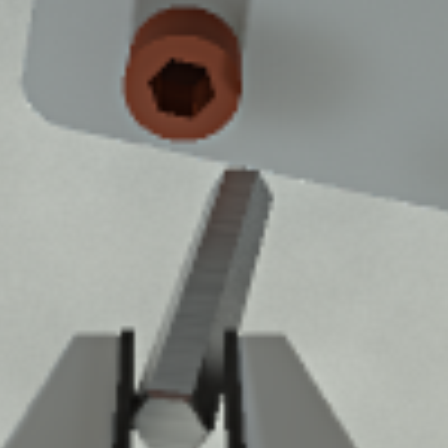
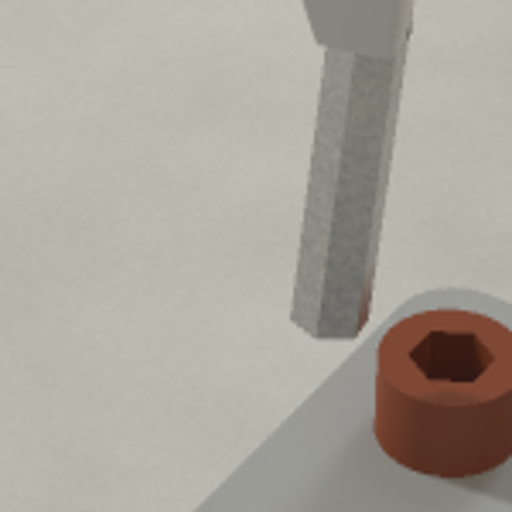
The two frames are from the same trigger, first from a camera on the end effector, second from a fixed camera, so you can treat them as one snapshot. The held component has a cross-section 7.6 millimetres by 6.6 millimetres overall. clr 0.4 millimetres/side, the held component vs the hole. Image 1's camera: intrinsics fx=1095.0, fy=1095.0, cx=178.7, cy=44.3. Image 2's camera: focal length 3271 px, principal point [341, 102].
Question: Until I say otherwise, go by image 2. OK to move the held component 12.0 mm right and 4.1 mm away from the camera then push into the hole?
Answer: No. Tilt the held component's back end 5° left and 8° toward the camera, pivoting on its tip. Twist it 13° clockwise, as seen from its back end. Then make that move, and push it straight in.
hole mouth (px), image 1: [182, 89]
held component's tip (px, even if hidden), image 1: [242, 191]
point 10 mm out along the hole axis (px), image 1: [178, 127]
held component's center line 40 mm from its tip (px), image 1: [173, 410]
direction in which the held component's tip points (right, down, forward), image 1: [0.20, -0.35, 0.91]
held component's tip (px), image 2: [328, 323]
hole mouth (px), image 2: [451, 356]
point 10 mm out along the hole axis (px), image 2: [456, 276]
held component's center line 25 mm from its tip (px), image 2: [360, 93]
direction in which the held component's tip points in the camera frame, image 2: [-0.12, 0.88, 0.47]
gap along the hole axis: 6.9 mm
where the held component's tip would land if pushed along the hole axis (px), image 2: [327, 378]
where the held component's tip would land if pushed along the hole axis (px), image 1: [241, 162]
